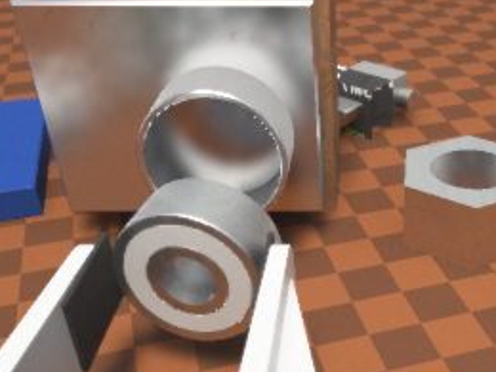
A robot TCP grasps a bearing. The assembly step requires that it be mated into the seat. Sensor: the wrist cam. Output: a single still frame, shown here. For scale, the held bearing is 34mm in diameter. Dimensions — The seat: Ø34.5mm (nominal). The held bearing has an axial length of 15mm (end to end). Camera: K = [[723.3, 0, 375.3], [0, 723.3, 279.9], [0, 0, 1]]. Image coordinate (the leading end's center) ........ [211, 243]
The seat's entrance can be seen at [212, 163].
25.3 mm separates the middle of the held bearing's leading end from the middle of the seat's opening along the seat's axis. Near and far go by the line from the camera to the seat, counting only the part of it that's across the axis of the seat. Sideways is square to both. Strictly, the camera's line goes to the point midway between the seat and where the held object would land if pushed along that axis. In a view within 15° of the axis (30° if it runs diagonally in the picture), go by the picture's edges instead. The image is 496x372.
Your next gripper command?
Tilt the bearing's tail end 9 degrees right and 5 degrees closer to the camera, pivoting on its leading end. Move the bearing 6.1 mm left and 5.4 mm closer to the camera. Then push it straight in.
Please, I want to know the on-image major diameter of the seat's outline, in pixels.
141
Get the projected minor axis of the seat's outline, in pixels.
118
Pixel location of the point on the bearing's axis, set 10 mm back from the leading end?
[195, 268]
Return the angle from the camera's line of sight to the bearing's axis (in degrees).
41
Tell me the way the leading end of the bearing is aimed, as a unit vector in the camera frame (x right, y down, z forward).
[0.17, -0.59, 0.79]
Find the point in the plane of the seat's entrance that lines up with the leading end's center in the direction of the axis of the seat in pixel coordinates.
[229, 189]
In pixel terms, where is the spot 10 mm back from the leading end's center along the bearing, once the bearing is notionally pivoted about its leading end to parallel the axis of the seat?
[203, 268]
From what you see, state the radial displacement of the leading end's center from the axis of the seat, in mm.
8.1
